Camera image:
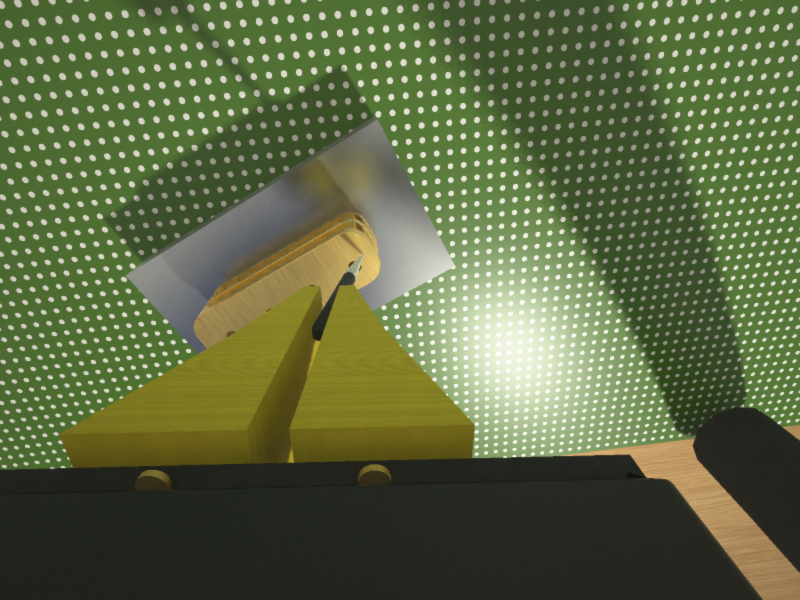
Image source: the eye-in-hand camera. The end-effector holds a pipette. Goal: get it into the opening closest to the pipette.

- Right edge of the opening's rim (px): x=361, y=266
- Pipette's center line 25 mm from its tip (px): x=353, y=270
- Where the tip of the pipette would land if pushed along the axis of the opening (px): x=362, y=254
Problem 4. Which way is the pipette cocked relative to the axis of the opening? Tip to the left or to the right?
Right
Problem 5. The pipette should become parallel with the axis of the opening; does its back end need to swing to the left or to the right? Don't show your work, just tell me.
Right
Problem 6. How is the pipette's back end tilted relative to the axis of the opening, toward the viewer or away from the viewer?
Toward
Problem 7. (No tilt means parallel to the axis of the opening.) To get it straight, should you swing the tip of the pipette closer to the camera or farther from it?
closer
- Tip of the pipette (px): x=362, y=254
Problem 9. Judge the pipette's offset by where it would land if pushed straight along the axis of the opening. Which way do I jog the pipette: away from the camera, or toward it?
away
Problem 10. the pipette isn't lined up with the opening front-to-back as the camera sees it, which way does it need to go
back, away from the camera
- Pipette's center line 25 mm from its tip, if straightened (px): x=363, y=272
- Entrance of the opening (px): x=354, y=266
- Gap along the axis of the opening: 0.2 mm
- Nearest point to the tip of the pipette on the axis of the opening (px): x=354, y=267
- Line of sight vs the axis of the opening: 20°
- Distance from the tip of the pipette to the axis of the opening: 7.6 mm
